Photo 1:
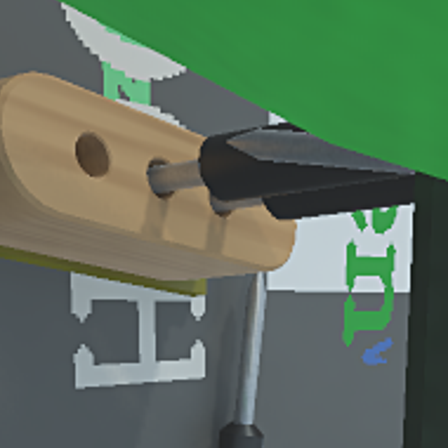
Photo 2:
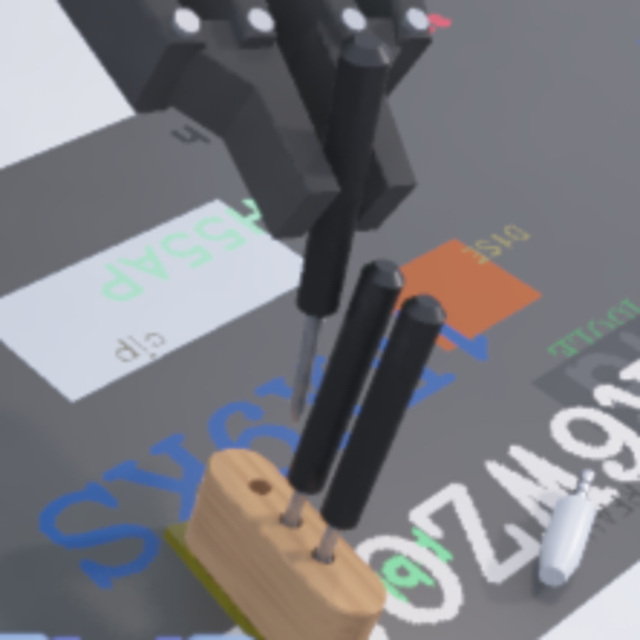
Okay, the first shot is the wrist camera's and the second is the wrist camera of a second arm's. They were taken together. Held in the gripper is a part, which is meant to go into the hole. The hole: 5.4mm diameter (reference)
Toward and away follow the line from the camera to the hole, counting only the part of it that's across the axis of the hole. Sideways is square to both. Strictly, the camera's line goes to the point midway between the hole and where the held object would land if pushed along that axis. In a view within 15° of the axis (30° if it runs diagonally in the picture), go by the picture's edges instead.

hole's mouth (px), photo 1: x=94, y=156
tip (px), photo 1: x=228, y=141
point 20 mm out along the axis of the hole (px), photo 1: x=207, y=134
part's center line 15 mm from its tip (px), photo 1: x=323, y=149
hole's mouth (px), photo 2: x=259, y=485
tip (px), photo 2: x=294, y=424
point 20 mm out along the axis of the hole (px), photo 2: x=284, y=415
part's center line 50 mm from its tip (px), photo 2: x=332, y=225
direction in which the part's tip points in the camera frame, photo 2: [-0.05, 0.62, 0.78]
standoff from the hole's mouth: 20.2 mm
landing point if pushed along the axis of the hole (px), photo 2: x=268, y=495
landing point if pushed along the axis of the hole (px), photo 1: x=115, y=162
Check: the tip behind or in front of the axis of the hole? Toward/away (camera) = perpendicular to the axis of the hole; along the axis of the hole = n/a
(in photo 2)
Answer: in front
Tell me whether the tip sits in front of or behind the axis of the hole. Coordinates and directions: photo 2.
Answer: in front
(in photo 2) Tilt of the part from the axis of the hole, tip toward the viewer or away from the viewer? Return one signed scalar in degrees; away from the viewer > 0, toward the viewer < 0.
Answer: 9
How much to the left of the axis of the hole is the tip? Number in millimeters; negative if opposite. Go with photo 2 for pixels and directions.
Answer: -2.7
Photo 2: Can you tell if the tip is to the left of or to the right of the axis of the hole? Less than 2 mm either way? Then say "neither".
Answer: right
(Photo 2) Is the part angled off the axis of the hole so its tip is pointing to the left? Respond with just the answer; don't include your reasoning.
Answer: no
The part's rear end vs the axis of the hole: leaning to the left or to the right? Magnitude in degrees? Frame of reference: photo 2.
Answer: left, 7 degrees
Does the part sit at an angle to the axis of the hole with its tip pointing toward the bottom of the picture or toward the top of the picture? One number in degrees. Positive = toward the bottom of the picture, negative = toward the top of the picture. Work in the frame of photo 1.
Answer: -10
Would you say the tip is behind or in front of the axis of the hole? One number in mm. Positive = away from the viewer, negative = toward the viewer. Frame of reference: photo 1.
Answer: 3.2
